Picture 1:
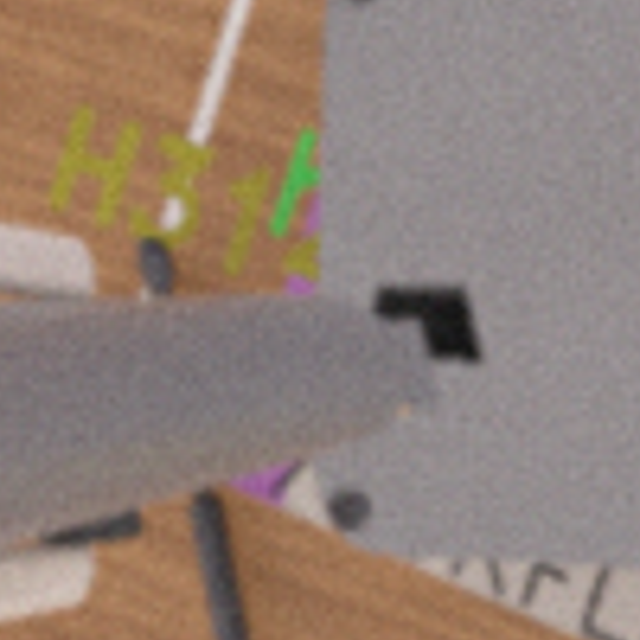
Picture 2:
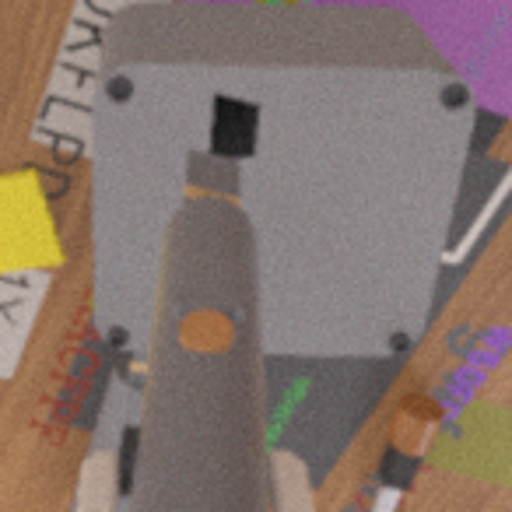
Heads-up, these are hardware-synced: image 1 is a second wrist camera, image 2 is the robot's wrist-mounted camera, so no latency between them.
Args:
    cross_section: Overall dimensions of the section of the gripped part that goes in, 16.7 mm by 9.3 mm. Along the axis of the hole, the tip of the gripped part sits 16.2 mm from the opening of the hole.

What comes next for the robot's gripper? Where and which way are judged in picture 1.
Swing the gripped part's rear end 4.8° toward the top of the picture and 3.6° away from the viewer, pivoting on its tip. Shift the gripped part 5.2 mm toward the top of the picture and 2.4 mm away from the viewer. Then push it straight in.
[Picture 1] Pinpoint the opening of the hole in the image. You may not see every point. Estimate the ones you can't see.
[420, 323]
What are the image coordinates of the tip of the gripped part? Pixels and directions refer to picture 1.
[380, 362]
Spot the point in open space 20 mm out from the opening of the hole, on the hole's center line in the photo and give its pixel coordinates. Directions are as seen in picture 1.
[352, 312]
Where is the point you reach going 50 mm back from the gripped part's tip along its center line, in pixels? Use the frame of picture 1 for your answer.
[157, 395]
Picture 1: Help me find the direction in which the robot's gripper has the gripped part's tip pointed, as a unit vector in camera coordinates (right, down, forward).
[0.28, -0.08, 0.96]
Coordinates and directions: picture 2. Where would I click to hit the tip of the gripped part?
[213, 179]
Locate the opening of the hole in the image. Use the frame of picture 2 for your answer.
[234, 130]
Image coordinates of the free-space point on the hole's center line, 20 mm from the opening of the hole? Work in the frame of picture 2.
[244, 182]
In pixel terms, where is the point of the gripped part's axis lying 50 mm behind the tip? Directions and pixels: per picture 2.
[204, 392]
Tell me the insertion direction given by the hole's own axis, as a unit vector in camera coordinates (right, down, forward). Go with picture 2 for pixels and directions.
[0.00, -0.46, 0.89]
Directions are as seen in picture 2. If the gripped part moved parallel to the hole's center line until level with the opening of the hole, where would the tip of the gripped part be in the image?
[207, 137]
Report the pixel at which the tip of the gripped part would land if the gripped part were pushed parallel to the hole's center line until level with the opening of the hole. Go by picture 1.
[433, 367]
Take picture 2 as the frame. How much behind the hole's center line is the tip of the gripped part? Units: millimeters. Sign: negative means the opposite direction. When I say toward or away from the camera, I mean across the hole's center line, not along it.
0.6
